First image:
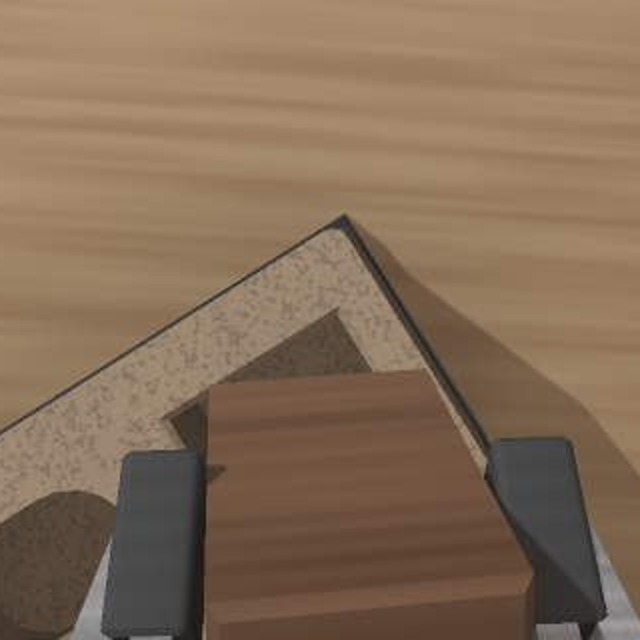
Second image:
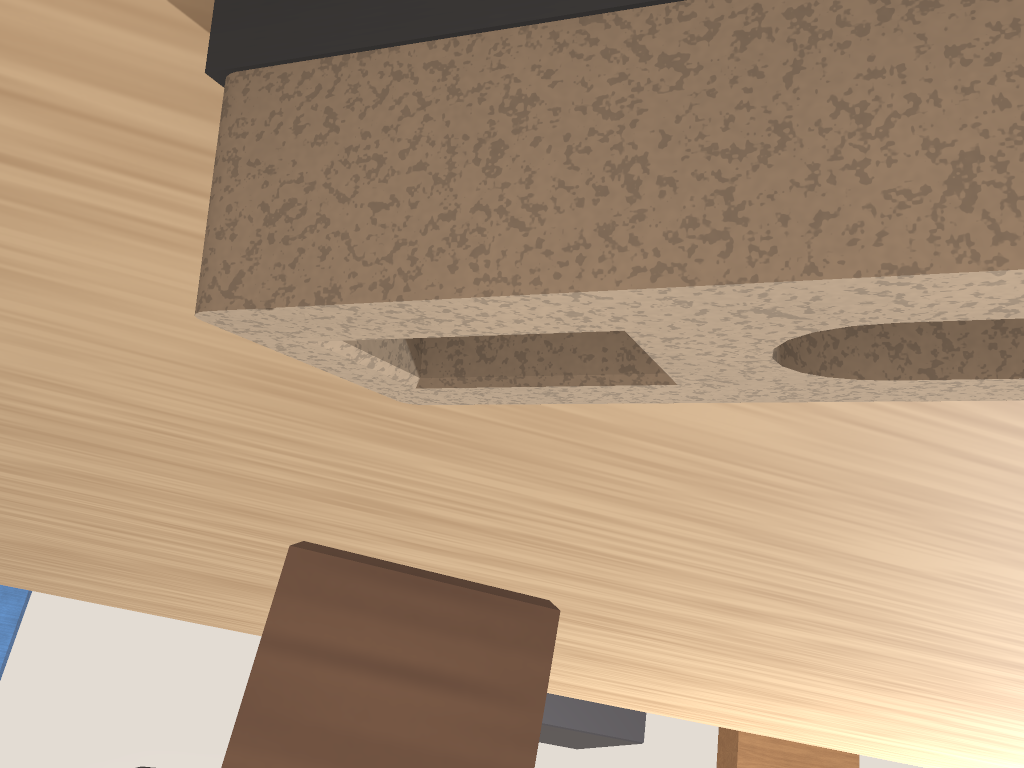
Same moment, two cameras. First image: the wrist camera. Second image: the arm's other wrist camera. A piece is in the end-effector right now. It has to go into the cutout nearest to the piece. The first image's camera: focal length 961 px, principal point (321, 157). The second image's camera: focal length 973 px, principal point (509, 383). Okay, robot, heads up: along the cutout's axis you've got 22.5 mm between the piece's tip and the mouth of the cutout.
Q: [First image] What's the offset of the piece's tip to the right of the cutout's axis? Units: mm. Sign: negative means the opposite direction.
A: 6

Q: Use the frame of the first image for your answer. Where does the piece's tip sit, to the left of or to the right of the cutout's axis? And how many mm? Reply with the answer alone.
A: Right, 6 mm

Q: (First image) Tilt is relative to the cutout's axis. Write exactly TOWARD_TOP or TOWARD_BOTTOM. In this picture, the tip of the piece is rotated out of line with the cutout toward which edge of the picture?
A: TOWARD_TOP

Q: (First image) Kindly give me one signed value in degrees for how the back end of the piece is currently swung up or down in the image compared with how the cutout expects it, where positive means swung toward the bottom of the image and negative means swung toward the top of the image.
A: +14.7°

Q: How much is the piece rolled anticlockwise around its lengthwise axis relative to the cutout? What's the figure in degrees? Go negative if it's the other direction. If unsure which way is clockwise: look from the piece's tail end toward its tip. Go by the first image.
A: -30.0

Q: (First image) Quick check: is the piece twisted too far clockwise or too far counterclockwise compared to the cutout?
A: clockwise

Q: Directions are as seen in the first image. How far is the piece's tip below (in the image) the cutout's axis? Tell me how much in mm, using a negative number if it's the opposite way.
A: -4

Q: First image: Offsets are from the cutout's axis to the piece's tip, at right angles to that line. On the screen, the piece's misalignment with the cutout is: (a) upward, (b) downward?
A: (a) upward
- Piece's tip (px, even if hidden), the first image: (320, 438)
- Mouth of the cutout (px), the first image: (289, 430)
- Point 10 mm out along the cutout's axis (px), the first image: (280, 446)
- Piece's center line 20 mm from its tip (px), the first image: (341, 535)
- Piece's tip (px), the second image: (419, 590)
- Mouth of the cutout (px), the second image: (503, 364)
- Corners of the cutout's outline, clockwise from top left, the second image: (326, 344), (616, 334), (666, 383), (419, 386)
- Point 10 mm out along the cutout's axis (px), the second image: (496, 464)
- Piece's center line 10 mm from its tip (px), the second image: (394, 694)
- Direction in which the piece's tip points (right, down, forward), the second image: [0.19, -0.87, 0.46]
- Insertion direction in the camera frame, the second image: [0.06, -0.98, 0.20]
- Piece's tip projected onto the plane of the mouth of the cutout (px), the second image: (437, 365)
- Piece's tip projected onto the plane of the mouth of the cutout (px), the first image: (333, 403)
